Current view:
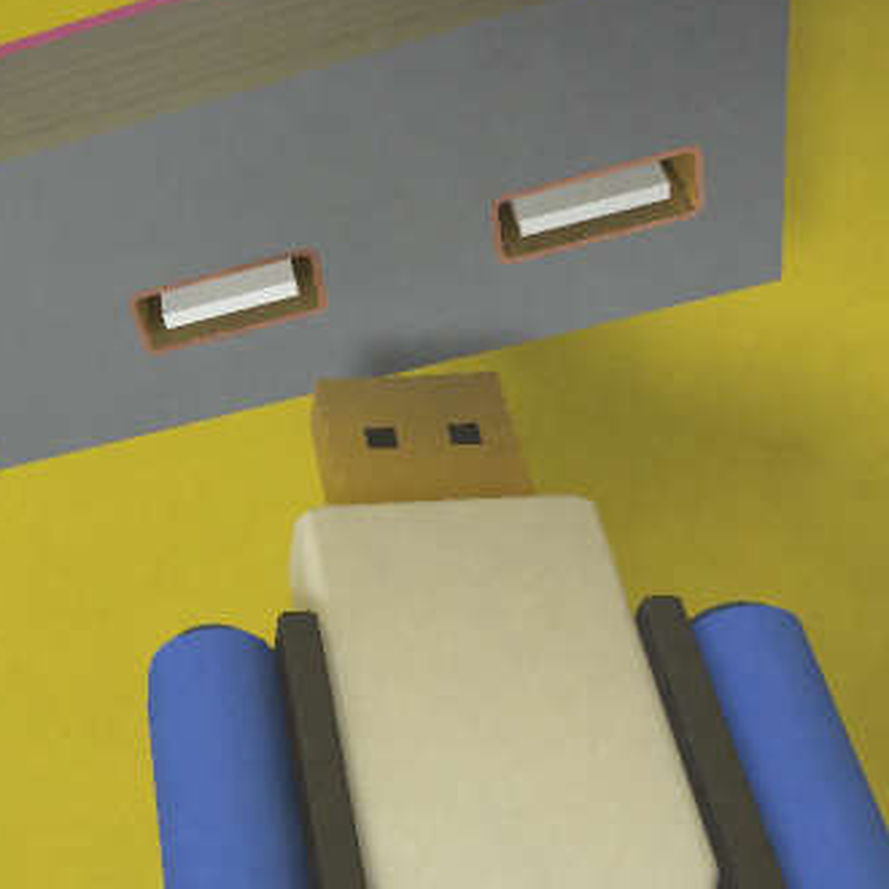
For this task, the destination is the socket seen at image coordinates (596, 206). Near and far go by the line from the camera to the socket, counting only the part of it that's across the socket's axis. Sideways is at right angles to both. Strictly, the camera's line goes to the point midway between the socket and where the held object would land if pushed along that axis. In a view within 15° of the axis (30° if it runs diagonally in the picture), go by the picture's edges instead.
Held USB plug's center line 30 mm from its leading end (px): (498, 784)
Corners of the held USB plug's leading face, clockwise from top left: (315, 377), (498, 368), (485, 415), (308, 424)
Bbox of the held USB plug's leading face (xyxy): [308, 368, 498, 424]
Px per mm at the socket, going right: 16.3
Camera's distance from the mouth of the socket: 11.6 cm
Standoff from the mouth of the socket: 9.1 mm
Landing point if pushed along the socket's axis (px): (379, 309)

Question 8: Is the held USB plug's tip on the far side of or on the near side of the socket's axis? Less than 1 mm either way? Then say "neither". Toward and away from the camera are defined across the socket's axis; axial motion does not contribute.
Far side

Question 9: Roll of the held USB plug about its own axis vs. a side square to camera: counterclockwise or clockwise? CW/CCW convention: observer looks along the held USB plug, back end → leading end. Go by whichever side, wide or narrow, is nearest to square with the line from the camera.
Clockwise

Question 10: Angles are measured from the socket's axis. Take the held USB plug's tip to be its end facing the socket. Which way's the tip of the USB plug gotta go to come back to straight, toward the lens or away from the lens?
Away

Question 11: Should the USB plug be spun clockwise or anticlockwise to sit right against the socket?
anticlockwise
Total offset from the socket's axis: 15.6 mm
